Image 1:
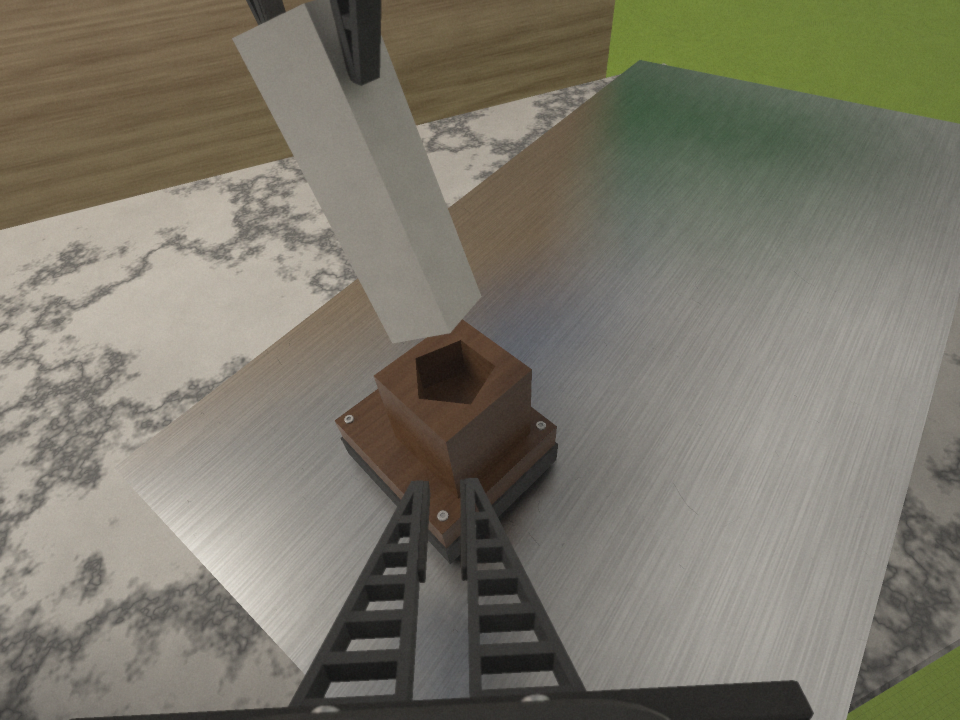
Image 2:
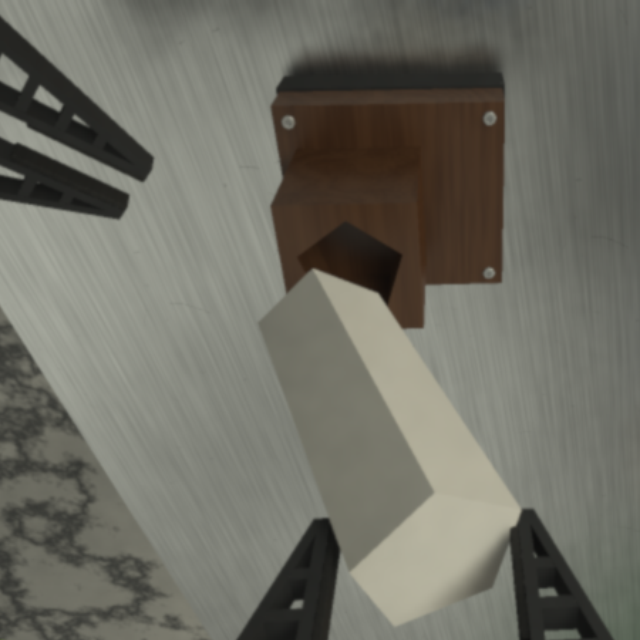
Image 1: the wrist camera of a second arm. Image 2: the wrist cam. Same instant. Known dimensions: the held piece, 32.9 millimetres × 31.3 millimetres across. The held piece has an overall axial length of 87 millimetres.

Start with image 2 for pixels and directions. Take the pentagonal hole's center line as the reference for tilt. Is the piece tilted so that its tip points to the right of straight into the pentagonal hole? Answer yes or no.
no

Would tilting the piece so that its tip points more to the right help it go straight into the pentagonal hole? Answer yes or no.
yes

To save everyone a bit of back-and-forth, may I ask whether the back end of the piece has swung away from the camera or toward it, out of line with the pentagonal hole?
Toward

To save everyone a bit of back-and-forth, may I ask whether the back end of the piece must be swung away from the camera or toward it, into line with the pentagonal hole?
Away

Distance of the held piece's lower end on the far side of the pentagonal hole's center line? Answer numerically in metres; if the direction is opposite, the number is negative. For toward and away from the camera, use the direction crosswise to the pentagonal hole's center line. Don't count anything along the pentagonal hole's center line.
-0.0049

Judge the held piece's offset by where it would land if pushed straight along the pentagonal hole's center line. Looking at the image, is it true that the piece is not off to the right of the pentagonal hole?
Yes

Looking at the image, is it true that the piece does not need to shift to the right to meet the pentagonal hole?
No

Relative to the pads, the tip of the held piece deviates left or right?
Left

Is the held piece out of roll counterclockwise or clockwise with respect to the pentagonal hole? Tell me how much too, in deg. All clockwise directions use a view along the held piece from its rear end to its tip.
1° counterclockwise
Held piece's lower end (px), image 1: (432, 314)
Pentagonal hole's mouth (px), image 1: (452, 372)
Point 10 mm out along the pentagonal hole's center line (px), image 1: (449, 356)
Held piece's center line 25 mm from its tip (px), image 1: (401, 246)
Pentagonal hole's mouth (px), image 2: (351, 270)
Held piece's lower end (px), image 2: (322, 324)
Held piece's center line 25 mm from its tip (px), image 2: (347, 374)
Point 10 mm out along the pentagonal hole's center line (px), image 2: (348, 286)
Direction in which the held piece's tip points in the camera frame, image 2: [-0.41, -0.51, 0.76]
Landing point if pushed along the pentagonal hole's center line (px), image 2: (339, 254)
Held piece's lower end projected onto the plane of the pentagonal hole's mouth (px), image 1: (446, 385)

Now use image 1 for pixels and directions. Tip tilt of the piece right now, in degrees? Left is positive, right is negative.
-13°
